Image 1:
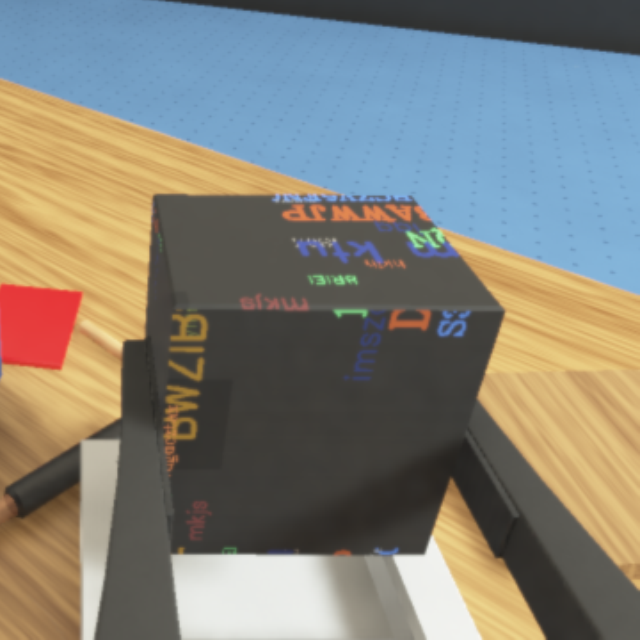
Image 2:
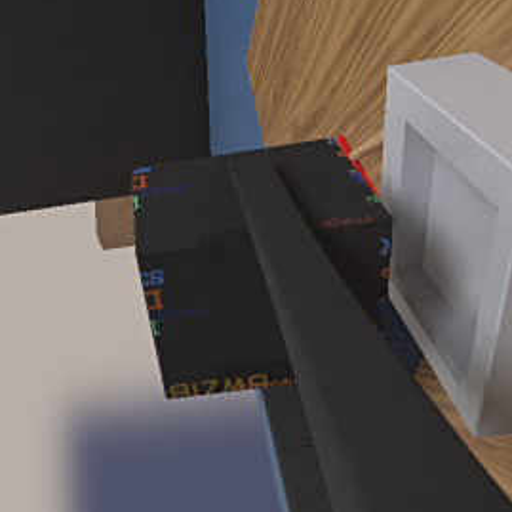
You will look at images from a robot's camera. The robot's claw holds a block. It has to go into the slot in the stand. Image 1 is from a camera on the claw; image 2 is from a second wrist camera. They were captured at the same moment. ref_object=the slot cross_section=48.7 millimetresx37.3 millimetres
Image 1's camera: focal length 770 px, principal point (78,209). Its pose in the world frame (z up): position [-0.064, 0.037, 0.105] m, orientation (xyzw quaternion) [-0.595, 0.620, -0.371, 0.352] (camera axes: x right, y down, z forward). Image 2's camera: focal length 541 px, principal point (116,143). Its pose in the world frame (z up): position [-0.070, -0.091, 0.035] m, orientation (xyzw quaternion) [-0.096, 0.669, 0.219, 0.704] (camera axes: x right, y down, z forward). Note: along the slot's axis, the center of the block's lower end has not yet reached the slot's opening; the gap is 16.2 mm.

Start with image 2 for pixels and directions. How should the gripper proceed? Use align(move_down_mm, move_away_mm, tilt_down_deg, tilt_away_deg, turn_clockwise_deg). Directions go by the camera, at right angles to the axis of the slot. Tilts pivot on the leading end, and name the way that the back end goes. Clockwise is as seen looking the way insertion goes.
align(1.2, 0.0, 0, 0, 0)
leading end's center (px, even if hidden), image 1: (267,478)
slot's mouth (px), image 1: (253,541)
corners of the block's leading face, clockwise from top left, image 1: (142,415), (358,416), (420,555), (156,553)
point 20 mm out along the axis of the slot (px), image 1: (266,466)
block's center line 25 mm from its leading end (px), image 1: (285,372)
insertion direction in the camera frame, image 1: [0.00, 0.88, 0.48]
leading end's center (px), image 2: (357,251)
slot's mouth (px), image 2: (429,247)
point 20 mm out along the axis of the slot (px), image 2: (342,259)
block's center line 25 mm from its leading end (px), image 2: (252,266)
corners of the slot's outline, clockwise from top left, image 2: (399,120), (492,209), (461,384), (388,271)
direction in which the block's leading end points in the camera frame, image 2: [0.98, -0.16, -0.09]
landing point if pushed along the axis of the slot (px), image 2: (427,242)
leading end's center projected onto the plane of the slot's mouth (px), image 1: (257,537)

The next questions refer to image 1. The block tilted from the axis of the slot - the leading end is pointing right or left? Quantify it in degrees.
0.1 degrees left
